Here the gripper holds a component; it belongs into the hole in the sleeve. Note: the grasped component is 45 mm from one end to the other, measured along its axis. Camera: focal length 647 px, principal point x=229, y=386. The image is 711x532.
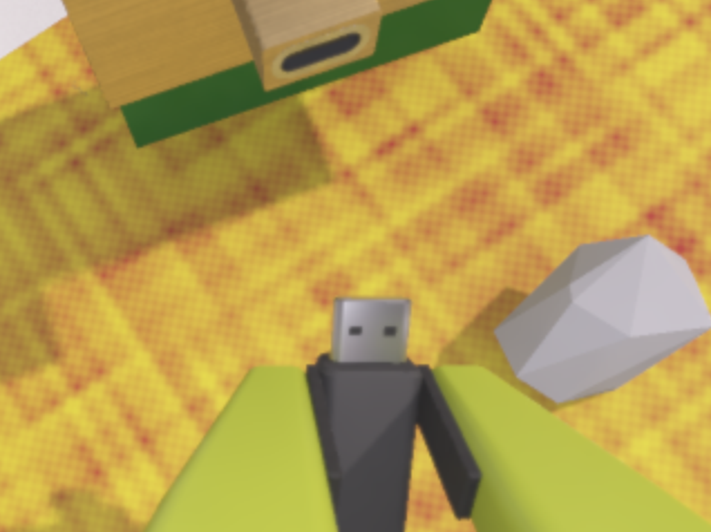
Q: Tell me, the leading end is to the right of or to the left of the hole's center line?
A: Left
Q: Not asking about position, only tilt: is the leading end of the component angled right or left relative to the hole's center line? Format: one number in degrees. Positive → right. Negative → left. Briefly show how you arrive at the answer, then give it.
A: Leading end at x=372, y=297
20 mm back along its center line: x=358, y=470
If it were straight, that would be at x=442, y=479
The difference has a component of 81.3 px left
At about 9.45 px/mm, that's 81.3 / 9.45 = 8.6 mm
Its tail end leans asin(8.6 / 20) = 25° that way, so its leading end points right
So: +25
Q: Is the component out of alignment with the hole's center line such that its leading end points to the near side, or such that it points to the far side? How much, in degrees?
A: Near side, 24 degrees
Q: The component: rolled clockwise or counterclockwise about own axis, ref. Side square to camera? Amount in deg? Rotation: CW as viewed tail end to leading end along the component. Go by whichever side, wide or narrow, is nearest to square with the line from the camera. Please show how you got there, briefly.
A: Across its leading end, its midline runs from x=334, y=297 to x=411, y=298
Square to the camera, that would run from x=333, y=295 to x=412, y=299
So it's rolled about 13° clockwise
So: Clockwise, 13 degrees
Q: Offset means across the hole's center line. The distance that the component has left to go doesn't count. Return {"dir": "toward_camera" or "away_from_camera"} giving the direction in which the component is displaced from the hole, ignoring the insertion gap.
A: {"dir": "away_from_camera"}
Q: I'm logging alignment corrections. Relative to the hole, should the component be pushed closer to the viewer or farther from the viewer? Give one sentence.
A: It should be pushed closer to the viewer.
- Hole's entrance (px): x=320, y=52
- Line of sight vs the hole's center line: 56 degrees
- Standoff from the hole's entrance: 24.8 mm
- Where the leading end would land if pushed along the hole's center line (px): x=296, y=99
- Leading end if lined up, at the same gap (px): x=406, y=268
